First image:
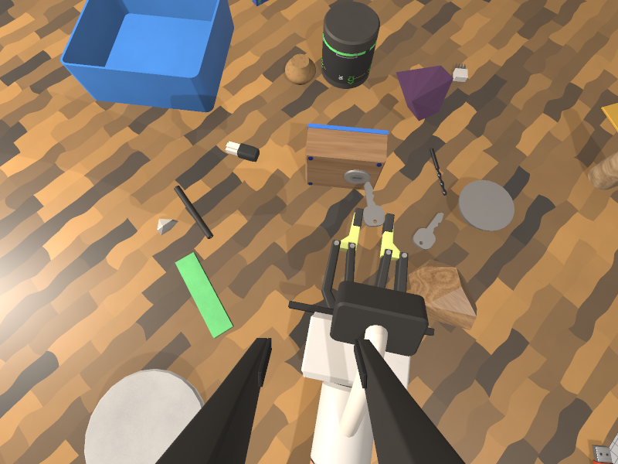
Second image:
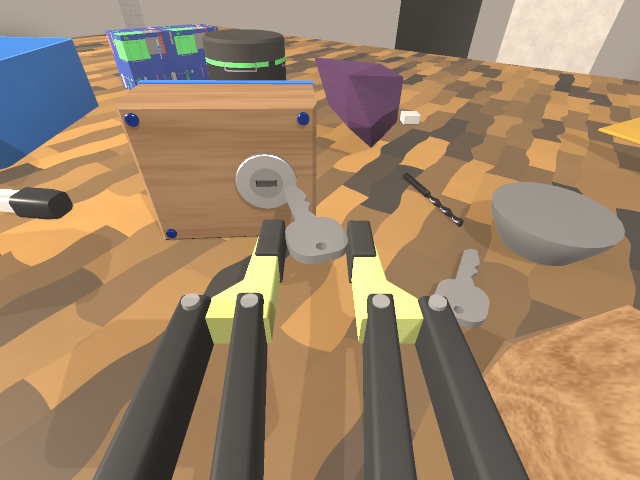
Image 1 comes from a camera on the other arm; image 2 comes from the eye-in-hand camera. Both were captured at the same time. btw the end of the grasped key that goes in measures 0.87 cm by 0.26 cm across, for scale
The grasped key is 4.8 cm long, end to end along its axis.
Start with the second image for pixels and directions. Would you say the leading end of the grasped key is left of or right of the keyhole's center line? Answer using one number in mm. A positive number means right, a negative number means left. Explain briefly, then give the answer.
Tip at (292, 187), keyhole at (266, 183)
Gap along the axis ≈ 3.2 mm
Pushed straight in, it lands at (292, 184)
Its miss has a component of 25.9 px right
Scale that way ≈ 2.26 px/mm
Offset = 25.9 / 2.26 = 11.5 mm
Answer: 11.5
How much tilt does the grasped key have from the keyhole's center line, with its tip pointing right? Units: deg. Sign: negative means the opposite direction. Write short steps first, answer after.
Tip at (292, 187)
30 mm back along its center line: (311, 227)
If it were straight, that would be at (294, 228)
The difference has a component of 17.0 px right
At about 2.67 px/mm, that's 17.0 / 2.67 = 6.4 mm
Its tail end leans asin(6.4 / 30) = 12° that way, so its tip points left
Answer: -12
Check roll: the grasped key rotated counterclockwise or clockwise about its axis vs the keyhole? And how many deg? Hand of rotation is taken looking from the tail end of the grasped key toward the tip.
0°
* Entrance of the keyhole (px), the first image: (357, 178)
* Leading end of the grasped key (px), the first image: (367, 182)
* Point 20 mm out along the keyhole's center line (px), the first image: (355, 195)
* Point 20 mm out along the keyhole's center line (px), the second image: (264, 208)
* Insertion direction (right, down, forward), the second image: [-0.10, -0.64, 0.76]
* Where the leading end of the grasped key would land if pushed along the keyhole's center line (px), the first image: (368, 179)
